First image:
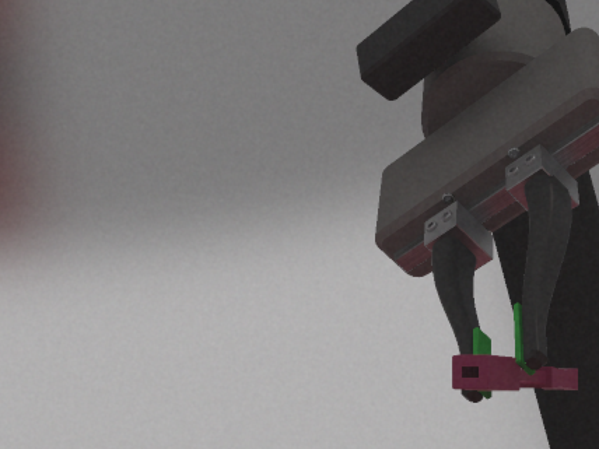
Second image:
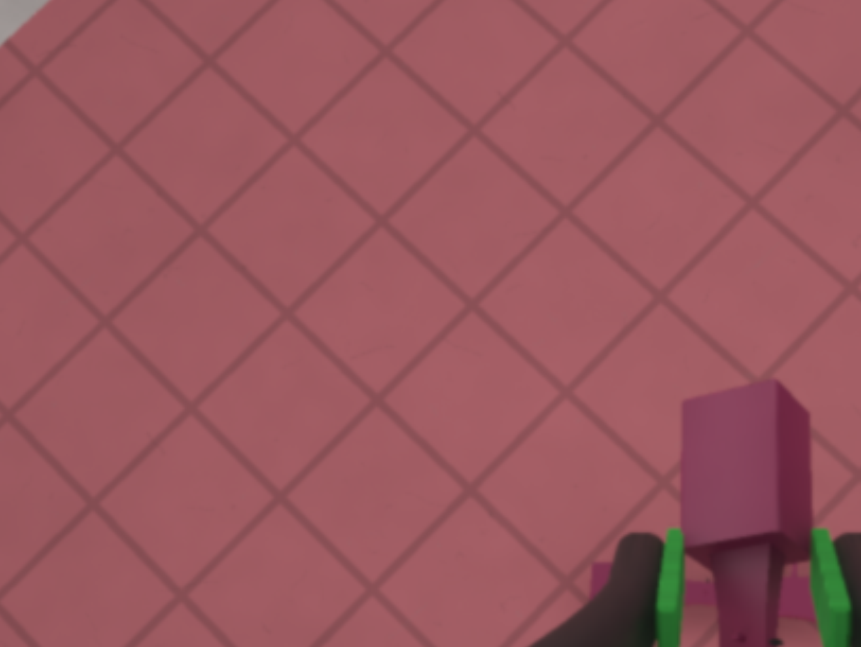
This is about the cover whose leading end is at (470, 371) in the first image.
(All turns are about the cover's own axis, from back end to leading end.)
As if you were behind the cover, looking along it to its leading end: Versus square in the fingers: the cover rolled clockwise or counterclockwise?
Counterclockwise

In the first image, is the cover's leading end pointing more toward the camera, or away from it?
Toward
